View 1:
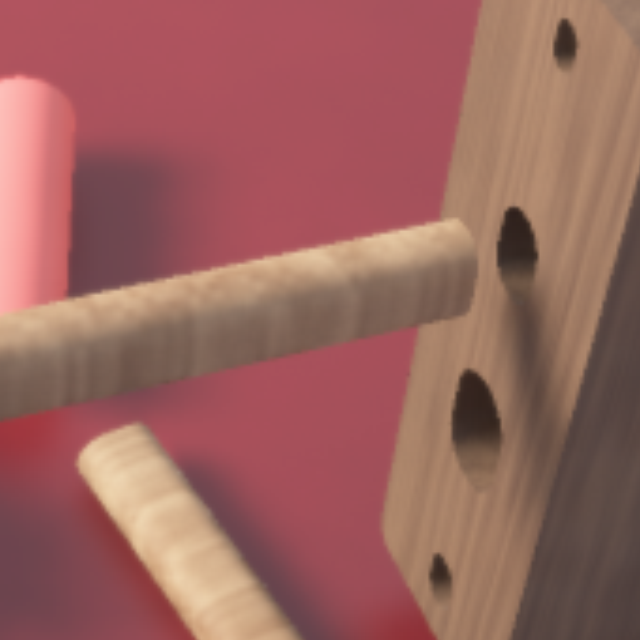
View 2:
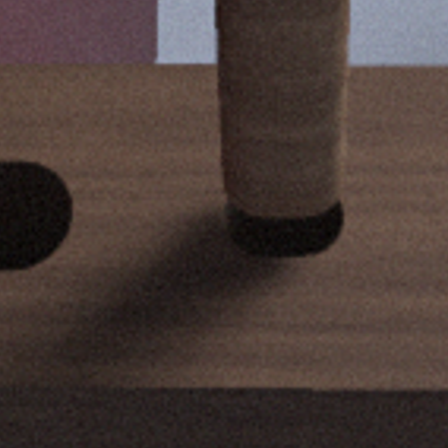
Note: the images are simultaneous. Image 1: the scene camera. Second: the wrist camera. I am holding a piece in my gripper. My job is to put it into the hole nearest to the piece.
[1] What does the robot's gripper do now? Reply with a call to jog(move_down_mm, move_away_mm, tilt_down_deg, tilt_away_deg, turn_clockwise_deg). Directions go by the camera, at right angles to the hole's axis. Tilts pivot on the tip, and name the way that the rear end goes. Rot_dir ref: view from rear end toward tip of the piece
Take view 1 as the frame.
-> jog(0.1, -0.1, 0, 0, 0)
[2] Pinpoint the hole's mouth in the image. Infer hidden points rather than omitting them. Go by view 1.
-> [516, 255]
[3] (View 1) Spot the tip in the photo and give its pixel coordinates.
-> [458, 267]
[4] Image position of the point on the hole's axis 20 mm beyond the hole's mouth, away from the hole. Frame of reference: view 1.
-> [346, 293]
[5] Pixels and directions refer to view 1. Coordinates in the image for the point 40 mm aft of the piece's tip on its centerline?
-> [97, 346]
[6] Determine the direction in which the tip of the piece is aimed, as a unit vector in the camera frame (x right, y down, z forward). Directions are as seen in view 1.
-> [0.90, -0.21, 0.38]
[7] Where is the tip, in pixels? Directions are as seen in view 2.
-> [282, 177]
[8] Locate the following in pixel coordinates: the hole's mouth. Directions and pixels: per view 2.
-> [283, 216]
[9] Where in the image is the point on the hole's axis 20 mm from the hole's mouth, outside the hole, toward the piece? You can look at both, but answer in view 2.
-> [282, 102]
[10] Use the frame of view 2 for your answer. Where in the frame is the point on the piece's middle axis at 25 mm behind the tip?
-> [282, 24]
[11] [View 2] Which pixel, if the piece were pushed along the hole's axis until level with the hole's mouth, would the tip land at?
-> [283, 215]
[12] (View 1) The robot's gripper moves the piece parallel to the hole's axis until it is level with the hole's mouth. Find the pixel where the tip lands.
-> [516, 254]
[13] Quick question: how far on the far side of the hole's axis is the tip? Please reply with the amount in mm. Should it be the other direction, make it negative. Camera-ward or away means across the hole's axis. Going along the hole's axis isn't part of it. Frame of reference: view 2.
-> 0.1
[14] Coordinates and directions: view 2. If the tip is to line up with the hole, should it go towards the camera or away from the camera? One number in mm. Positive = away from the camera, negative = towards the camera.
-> -0.1
